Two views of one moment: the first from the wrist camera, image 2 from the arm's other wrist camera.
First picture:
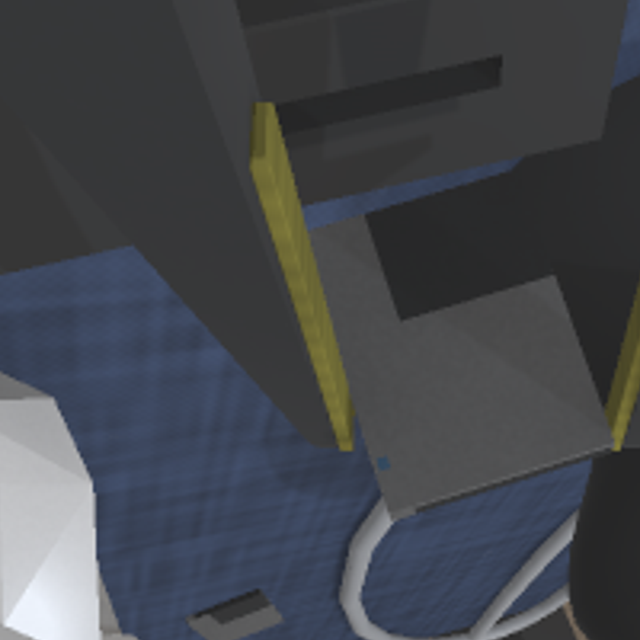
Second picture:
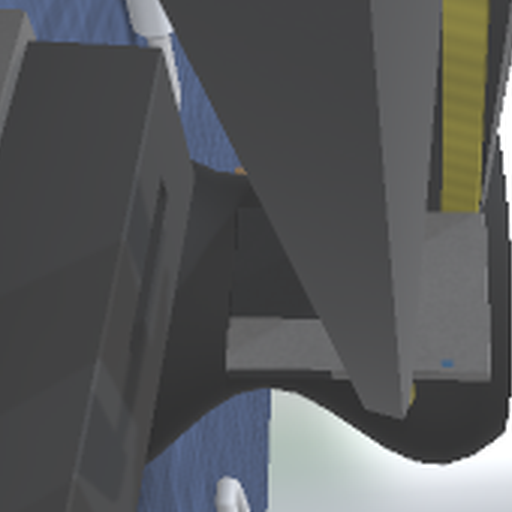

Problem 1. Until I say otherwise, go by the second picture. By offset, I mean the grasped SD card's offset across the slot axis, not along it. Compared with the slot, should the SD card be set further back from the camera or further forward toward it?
Further forward
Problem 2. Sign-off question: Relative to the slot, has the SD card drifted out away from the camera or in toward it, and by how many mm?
Out away from the camera, 3.3 mm
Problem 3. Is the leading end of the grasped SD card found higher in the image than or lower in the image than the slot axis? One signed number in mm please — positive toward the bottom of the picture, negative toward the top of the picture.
2.2
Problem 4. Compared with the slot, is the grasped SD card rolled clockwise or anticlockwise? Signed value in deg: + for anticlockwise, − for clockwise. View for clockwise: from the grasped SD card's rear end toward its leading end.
1.2
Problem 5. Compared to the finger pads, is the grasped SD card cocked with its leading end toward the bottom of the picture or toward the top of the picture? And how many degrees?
Down, 18.2°
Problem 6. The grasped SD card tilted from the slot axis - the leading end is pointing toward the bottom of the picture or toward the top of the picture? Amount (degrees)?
Down, 1.8°
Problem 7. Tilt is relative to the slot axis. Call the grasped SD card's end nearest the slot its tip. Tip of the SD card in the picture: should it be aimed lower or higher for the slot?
higher
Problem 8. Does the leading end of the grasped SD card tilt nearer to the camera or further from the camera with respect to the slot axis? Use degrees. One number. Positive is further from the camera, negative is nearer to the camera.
-2.8
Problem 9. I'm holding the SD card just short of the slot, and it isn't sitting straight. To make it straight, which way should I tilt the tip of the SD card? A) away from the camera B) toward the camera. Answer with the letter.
A
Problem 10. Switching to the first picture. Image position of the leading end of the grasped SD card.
(407, 206)
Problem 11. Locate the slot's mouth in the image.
(380, 97)
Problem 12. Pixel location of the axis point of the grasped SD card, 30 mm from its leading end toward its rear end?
(496, 465)
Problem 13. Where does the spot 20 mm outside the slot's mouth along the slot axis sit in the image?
(430, 271)
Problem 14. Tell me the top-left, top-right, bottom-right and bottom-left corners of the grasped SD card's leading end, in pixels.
(296, 232), (515, 167), (514, 181), (300, 245)
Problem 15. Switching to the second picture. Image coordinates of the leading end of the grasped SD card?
(232, 290)
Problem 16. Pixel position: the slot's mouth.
(149, 268)
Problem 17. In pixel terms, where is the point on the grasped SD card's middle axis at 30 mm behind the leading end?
(471, 293)
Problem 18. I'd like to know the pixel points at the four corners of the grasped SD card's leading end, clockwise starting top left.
(237, 207), (239, 218), (227, 377), (224, 368)
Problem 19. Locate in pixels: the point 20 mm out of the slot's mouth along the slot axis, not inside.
(313, 276)
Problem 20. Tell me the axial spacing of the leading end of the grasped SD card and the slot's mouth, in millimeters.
9.5 mm
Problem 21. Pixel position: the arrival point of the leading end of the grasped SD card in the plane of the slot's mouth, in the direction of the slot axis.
(155, 286)
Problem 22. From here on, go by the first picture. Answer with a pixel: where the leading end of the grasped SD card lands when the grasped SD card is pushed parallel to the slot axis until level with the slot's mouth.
(385, 128)
